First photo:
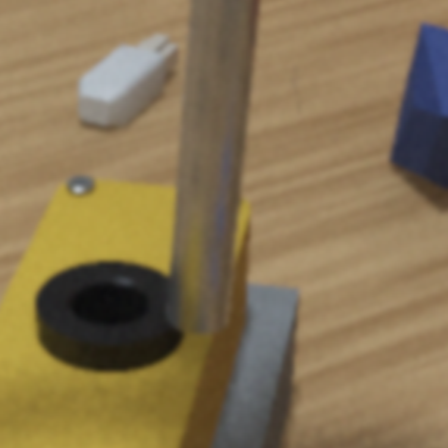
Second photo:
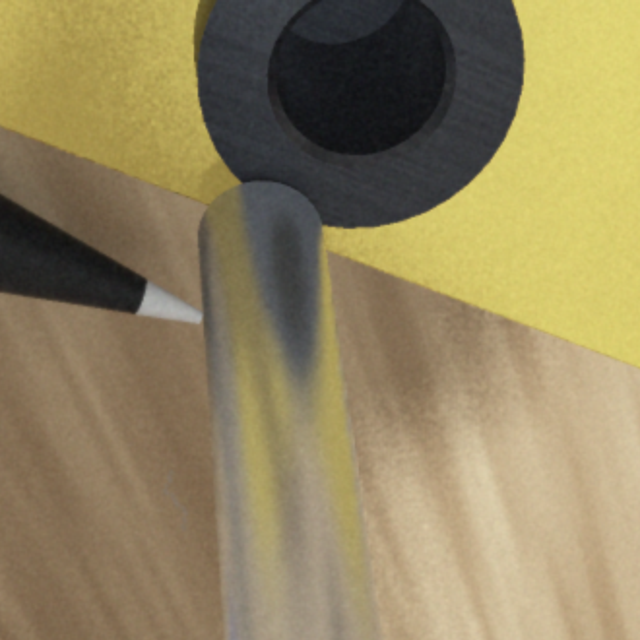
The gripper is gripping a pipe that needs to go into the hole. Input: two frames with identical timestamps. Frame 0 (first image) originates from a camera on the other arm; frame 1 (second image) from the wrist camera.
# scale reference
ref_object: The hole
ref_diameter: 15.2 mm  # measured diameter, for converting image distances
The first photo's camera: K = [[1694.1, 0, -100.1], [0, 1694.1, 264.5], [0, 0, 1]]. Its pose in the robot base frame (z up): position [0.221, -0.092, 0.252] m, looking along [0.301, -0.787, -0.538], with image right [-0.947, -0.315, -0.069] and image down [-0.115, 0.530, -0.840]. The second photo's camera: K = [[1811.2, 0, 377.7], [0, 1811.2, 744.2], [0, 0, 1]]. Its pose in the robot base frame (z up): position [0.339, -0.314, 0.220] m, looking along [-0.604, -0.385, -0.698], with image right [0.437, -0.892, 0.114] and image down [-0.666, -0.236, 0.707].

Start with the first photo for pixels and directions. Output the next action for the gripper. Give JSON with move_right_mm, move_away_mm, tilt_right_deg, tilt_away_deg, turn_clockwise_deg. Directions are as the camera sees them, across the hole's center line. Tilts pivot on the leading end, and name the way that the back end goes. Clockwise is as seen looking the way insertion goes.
{"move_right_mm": -16.7, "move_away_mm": 5.5, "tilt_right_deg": -3, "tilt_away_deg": 0, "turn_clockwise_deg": 0}
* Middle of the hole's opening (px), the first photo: (109, 300)
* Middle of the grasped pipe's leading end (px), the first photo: (197, 316)
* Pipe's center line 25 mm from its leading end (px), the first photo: (207, 203)
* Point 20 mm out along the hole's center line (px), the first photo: (109, 212)
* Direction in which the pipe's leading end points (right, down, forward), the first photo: [0.02, 0.84, 0.54]
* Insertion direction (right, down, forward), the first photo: [0.07, 0.84, 0.54]
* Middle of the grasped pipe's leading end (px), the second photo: (260, 237)
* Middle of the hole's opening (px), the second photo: (362, 79)
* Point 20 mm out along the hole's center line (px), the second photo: (389, 190)
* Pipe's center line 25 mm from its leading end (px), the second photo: (278, 400)
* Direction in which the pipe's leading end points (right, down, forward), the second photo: [-0.10, -0.74, 0.67]
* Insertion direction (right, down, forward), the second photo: [-0.11, -0.71, 0.70]
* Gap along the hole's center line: 0.4 mm
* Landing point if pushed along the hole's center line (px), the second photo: (260, 235)
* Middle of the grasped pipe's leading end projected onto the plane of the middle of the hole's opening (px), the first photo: (197, 318)
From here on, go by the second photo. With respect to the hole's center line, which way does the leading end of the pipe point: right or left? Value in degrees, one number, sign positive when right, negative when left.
1.1
